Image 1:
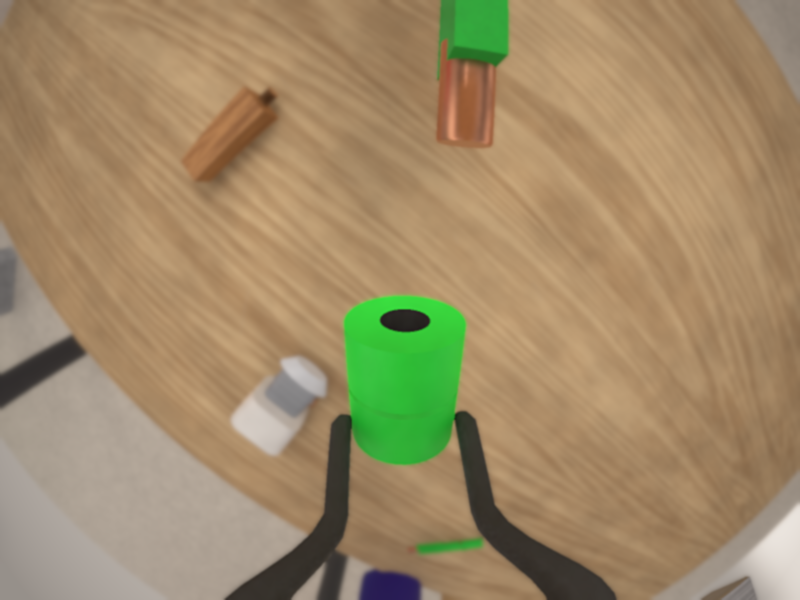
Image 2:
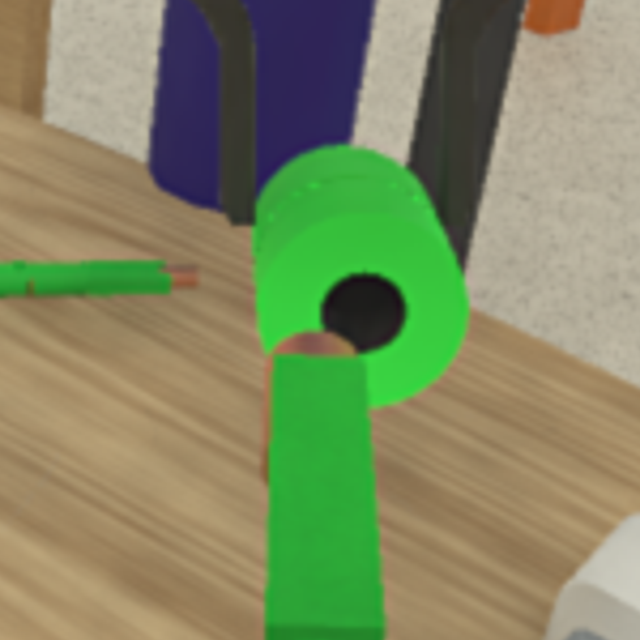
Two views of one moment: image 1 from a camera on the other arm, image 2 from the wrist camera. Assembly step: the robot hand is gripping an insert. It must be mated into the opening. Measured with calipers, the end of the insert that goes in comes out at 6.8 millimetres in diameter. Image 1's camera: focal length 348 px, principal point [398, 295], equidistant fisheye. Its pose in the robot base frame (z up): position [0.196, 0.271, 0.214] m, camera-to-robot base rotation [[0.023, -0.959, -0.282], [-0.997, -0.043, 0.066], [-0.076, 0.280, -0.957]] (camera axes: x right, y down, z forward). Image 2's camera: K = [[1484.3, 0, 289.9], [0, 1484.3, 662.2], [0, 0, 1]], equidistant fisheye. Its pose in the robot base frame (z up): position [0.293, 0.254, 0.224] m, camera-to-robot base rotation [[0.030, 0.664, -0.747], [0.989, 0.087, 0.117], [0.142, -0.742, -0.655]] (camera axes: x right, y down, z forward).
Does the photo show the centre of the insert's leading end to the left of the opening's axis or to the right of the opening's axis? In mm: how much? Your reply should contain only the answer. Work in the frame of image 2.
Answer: 4.8 mm left

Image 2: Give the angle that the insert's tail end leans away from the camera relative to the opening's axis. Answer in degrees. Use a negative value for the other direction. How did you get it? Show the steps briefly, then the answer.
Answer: If it were straight, the insert would be seen about 24° from end-on
It's seen about 29° from end-on
Its tail end leans 29 - 24 = 5° further from the camera, so its tip points nearer to the camera
=> 5

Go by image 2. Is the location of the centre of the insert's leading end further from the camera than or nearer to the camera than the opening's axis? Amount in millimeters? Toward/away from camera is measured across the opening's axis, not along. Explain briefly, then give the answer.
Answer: Image 2: tip at [313, 371], opening at [363, 313]
Image 1: tip at [464, 144], opening at [405, 319]
Let g be the gap along the axis, d the offset away from image 2's camera, and s the offset to the right in image 2
s ≈ -4.8 mm
In image 2 it looks 3.1 mm out along the axis: 0.37 g + 0.93 d + 0.05 s = 3.1
In image 1 it looks 20.6 mm out along the axis: 0.89 g + 0.44 d - 0.13 s = 20.6
Solving: g = 25.7 mm, d = -6.6 mm
=> 6.6 mm nearer

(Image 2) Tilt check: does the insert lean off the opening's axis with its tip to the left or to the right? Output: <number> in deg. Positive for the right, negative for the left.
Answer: 4

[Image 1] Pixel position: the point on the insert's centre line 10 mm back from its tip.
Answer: [468, 66]

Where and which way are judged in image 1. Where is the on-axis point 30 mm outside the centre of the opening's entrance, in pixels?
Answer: [409, 112]

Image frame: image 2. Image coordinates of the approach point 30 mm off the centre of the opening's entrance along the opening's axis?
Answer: [402, 466]

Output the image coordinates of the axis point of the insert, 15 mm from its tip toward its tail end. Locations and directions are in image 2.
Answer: [315, 486]

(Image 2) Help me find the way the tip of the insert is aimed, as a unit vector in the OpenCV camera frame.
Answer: [0.00, -0.64, 0.77]

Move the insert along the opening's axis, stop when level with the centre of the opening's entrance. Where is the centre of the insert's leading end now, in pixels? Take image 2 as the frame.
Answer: [295, 253]

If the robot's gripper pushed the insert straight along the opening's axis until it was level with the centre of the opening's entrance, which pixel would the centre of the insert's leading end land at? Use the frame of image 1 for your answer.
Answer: [451, 337]
